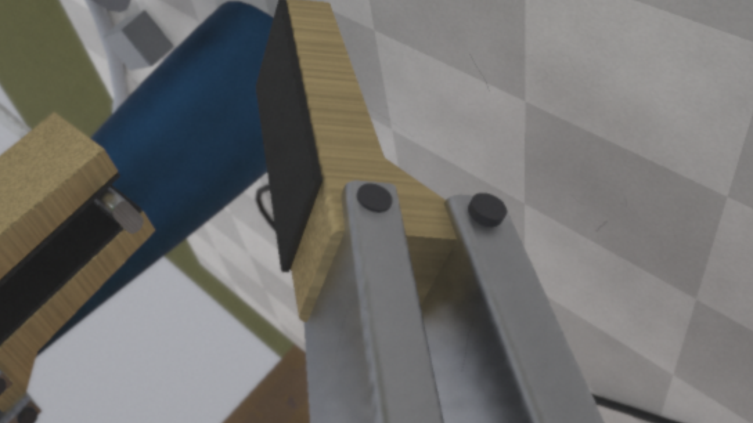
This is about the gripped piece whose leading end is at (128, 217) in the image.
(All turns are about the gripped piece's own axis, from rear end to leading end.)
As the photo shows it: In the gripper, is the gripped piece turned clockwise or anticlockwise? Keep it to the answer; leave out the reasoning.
Anticlockwise
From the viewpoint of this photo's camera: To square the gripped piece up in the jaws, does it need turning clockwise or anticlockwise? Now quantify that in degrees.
Clockwise, 8°
